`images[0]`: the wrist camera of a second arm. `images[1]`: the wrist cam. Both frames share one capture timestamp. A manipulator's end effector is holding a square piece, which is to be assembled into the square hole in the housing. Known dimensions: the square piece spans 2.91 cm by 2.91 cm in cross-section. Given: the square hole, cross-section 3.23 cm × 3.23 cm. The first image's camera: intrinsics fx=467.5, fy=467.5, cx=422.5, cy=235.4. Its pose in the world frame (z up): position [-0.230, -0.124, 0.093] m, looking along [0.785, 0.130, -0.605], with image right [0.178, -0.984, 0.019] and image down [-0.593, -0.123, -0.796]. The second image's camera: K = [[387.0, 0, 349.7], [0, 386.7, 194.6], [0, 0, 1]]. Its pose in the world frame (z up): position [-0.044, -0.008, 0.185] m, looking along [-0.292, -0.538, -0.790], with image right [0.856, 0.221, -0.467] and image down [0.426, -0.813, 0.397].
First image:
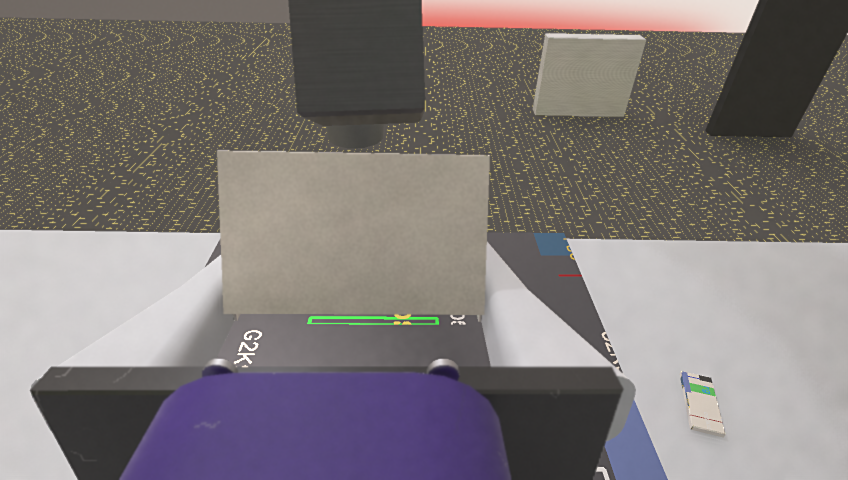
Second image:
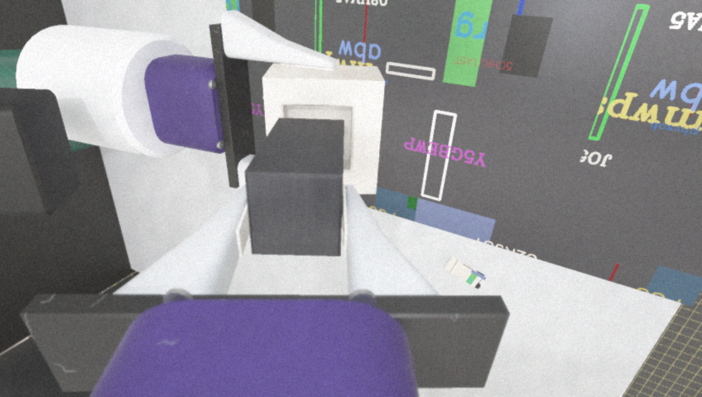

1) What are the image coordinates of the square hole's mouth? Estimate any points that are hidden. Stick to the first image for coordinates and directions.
(363, 157)
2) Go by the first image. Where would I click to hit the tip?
(367, 120)
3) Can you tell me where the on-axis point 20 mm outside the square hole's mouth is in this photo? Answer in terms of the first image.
(363, 79)
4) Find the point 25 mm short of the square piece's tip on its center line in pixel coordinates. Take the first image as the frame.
(361, 17)
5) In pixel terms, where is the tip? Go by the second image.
(312, 149)
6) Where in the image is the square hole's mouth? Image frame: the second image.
(318, 139)
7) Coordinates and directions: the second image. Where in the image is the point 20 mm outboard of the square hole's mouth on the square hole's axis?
(316, 155)
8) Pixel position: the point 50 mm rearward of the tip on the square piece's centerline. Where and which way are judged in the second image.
(300, 196)
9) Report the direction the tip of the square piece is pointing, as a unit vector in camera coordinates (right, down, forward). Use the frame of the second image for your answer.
[-0.01, -0.43, 0.90]
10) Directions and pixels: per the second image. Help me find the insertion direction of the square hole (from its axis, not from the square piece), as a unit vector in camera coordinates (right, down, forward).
[-0.04, -0.48, 0.88]
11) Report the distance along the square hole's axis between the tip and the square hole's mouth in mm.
9.4 mm
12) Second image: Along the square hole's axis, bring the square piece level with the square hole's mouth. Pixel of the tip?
(313, 141)
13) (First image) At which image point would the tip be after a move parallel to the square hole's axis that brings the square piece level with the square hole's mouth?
(367, 157)
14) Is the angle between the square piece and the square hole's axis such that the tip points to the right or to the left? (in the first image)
right
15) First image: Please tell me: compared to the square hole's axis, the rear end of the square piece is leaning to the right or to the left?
left
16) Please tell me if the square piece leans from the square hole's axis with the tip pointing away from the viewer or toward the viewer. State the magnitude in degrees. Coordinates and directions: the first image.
away, 1 degree
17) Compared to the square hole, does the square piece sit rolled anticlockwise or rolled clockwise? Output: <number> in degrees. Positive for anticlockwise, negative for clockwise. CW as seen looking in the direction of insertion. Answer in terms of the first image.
0
